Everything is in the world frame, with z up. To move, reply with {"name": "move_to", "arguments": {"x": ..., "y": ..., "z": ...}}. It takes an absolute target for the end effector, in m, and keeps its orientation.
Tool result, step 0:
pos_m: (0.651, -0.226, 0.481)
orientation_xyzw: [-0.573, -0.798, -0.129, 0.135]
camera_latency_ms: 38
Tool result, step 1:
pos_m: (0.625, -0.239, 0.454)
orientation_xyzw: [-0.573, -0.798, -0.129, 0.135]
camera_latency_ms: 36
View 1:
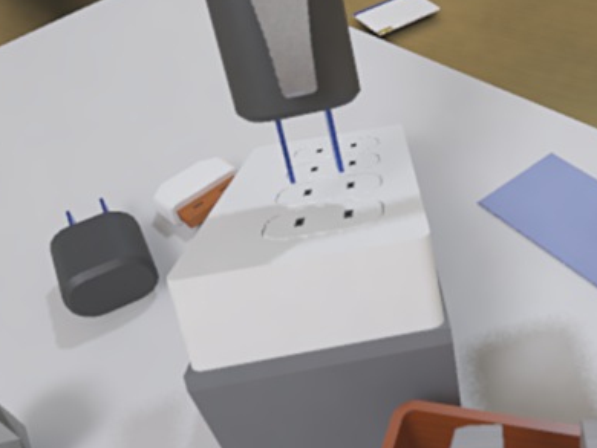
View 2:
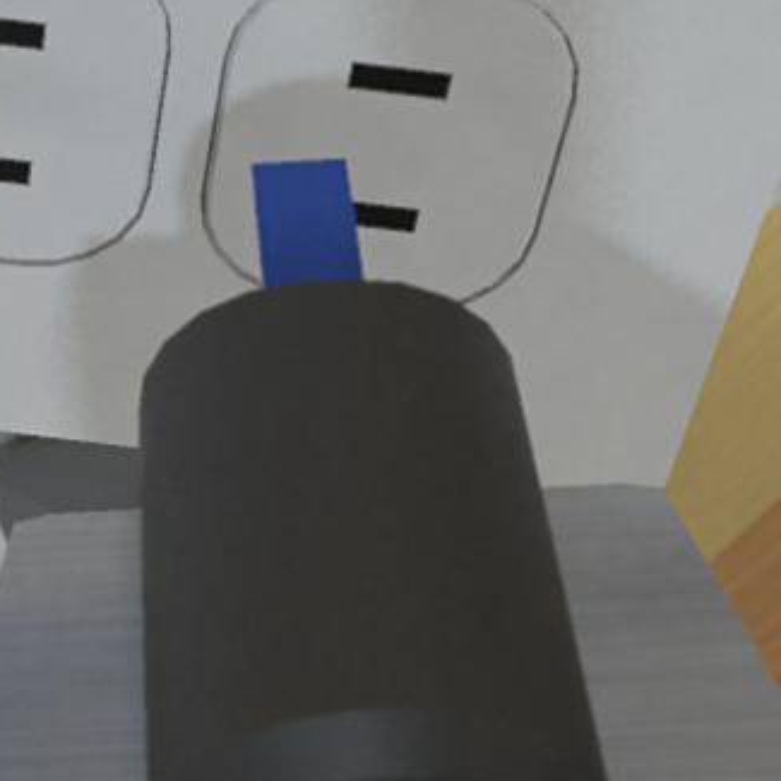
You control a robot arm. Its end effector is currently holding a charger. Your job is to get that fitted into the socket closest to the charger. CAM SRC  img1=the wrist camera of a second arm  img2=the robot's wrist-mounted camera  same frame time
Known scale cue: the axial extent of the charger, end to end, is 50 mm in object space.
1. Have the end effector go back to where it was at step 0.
{"name": "move_to", "arguments": {"x": 0.651, "y": -0.226, "z": 0.481}}
